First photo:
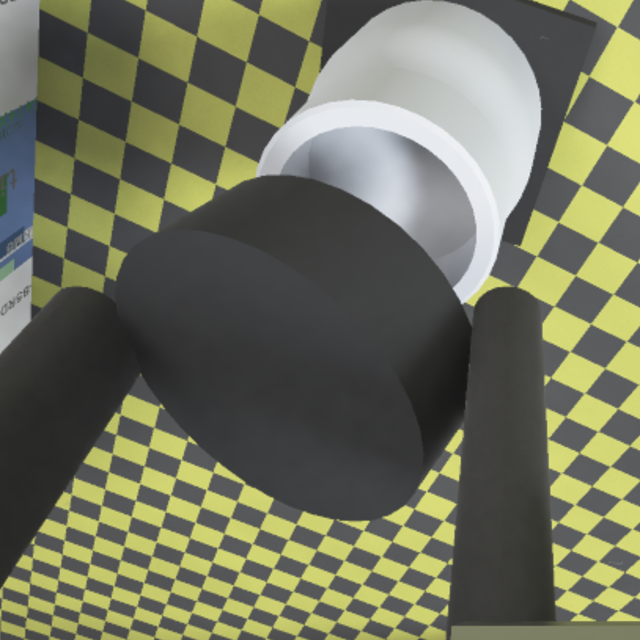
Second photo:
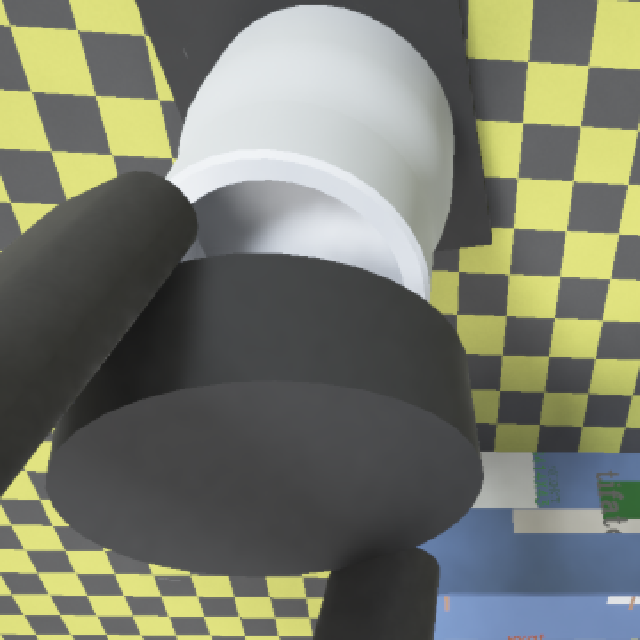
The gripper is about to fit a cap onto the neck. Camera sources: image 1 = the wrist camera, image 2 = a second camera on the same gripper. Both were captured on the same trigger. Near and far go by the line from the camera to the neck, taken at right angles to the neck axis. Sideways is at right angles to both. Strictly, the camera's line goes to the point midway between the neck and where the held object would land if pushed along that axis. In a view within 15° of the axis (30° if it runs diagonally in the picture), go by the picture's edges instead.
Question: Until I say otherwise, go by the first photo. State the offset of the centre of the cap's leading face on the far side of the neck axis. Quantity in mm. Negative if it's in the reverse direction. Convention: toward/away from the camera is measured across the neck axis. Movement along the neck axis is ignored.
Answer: 3.5

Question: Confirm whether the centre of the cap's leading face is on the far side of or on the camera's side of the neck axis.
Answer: far side

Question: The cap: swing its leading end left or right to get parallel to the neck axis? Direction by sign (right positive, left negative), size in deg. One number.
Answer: -14.6

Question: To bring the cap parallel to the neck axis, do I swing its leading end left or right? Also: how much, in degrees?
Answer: left, 14.6°
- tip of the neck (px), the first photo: (375, 225)
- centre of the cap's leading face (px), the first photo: (335, 325)
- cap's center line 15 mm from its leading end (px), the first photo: (273, 384)
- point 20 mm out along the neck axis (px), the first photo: (342, 286)
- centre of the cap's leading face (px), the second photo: (281, 384)
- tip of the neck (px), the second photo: (286, 290)
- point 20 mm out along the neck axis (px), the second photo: (262, 370)
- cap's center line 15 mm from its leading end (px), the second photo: (280, 483)
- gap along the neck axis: 25.0 mm
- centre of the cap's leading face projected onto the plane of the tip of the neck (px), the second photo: (309, 281)
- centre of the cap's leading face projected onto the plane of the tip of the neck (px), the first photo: (377, 244)

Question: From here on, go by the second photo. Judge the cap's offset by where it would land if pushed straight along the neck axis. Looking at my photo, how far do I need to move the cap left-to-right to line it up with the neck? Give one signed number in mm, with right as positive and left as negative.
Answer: -2.9 mm
